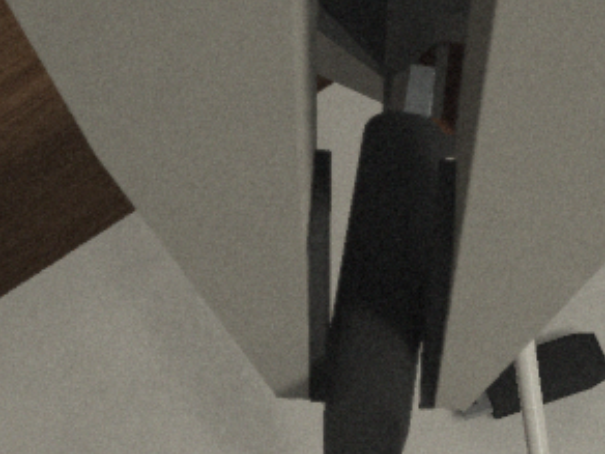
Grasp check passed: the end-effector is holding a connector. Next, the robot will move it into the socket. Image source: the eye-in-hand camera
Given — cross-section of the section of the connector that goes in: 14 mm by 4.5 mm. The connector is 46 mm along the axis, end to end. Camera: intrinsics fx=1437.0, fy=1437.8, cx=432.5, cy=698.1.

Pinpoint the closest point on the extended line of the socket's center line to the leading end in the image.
[438, 113]
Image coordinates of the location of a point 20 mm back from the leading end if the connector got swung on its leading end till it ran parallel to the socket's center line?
[404, 254]
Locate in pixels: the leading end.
[411, 111]
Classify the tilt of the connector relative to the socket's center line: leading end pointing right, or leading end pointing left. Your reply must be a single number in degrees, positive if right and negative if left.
4
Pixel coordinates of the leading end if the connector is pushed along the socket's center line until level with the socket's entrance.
[412, 87]
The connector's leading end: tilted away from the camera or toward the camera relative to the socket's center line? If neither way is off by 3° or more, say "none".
Away
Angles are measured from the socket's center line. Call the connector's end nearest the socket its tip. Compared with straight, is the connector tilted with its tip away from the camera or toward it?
It's tilted with its tip away from the camera.
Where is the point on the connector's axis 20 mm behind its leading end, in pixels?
[391, 245]
